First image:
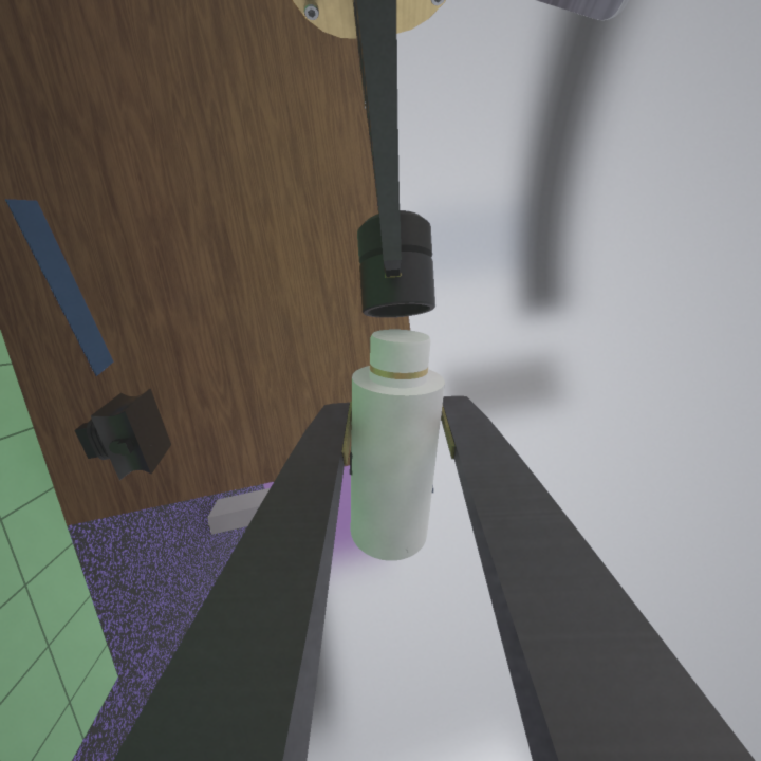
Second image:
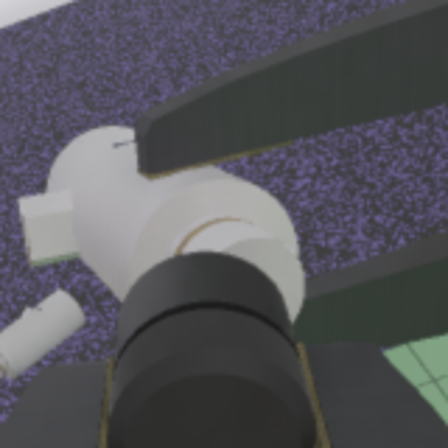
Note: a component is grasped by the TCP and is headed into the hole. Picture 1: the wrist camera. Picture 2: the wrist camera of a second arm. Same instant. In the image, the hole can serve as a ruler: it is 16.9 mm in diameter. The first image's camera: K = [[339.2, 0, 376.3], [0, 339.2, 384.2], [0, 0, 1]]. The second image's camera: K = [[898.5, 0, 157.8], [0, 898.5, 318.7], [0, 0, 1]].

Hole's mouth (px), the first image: (398, 311)
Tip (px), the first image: (400, 335)
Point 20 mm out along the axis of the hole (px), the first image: (403, 381)
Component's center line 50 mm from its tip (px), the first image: (391, 490)
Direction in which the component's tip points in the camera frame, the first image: [0.04, -0.93, -0.36]
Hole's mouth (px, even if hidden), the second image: (203, 327)
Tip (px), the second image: (251, 295)
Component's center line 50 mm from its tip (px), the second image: (135, 210)
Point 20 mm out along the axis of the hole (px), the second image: (198, 258)
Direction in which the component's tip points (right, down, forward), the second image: [0.32, 0.32, -0.89]
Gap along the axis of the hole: 7.6 mm
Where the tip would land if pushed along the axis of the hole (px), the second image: (256, 324)
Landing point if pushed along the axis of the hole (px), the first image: (399, 306)

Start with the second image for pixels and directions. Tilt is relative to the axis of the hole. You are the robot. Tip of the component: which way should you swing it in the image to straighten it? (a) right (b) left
b

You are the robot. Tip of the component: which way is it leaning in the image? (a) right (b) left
a

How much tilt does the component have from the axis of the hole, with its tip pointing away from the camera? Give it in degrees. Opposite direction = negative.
-6

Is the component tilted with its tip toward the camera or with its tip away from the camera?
It's tilted 6° with its tip toward the camera.

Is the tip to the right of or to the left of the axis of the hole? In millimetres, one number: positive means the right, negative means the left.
+6.4

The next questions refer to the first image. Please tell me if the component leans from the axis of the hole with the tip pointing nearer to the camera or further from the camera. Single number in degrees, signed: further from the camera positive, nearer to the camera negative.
-20

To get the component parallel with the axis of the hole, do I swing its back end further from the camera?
No

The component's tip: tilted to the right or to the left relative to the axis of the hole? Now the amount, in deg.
Right, 7 degrees

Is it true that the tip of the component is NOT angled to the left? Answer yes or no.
yes
